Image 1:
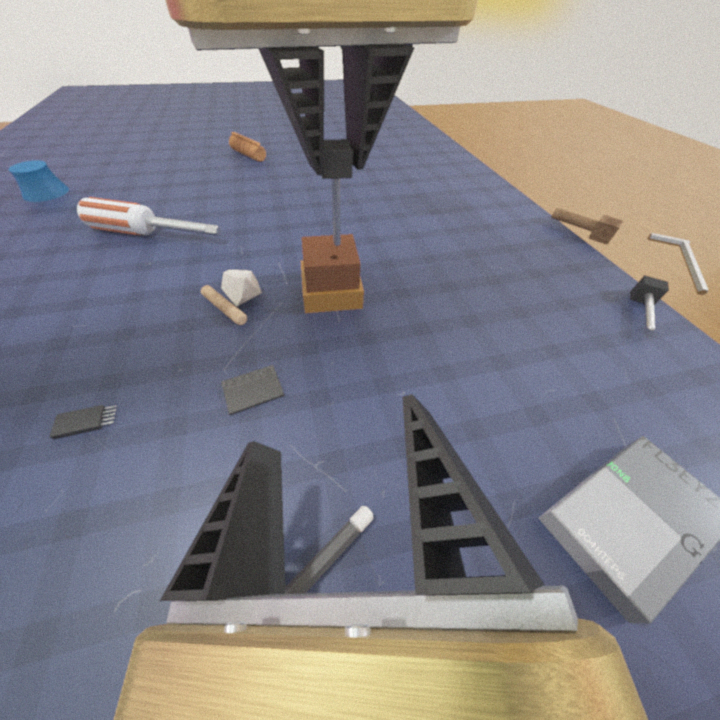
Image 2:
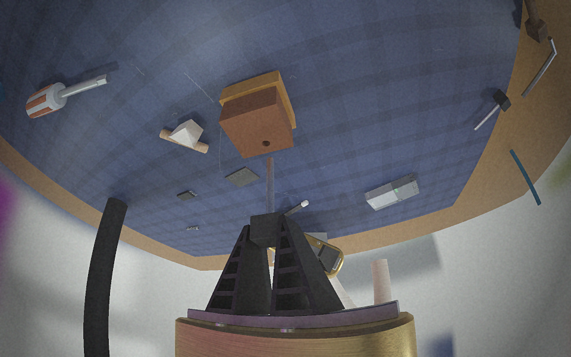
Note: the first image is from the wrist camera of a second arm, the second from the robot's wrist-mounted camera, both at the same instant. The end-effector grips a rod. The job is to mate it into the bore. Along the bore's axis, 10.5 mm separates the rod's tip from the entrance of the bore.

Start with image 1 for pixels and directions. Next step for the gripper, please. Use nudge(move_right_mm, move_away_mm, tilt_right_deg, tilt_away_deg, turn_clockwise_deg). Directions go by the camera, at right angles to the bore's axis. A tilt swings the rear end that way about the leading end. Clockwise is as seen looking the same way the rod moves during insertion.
nudge(-2.2, 3.2, 0, 0, 0)
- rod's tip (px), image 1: [337, 245]
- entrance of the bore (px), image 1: [334, 257]
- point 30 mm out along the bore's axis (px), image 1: [332, 213]
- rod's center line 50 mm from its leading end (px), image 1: [335, 158]
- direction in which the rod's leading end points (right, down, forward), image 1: [-0.02, 0.63, 0.78]
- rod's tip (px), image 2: [270, 157]
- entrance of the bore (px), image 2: [265, 143]
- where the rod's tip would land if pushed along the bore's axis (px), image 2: [270, 146]
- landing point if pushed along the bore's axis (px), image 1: [337, 259]
